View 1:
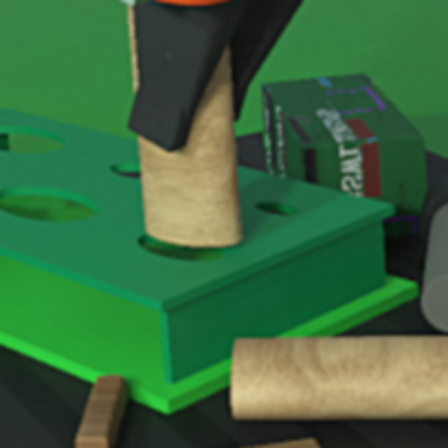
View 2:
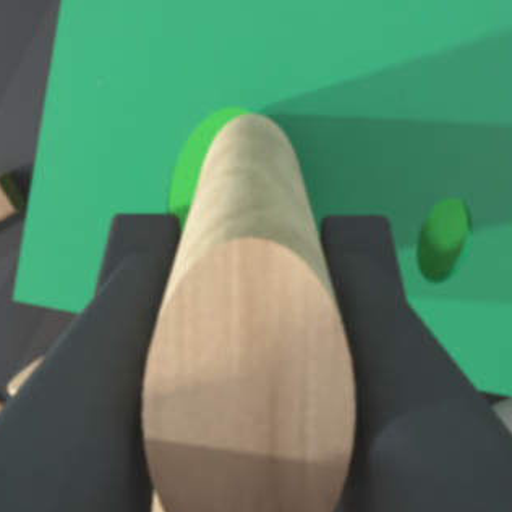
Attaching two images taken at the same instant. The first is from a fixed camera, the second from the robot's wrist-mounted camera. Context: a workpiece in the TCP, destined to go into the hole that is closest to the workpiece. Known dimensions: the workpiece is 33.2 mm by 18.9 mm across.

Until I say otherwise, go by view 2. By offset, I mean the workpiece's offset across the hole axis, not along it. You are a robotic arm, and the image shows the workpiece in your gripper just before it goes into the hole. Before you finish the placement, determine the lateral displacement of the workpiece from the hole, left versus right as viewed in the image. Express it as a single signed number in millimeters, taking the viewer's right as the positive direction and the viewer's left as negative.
+5.4 mm
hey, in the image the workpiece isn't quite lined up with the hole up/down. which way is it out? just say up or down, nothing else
down
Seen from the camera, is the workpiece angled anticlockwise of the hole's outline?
Yes
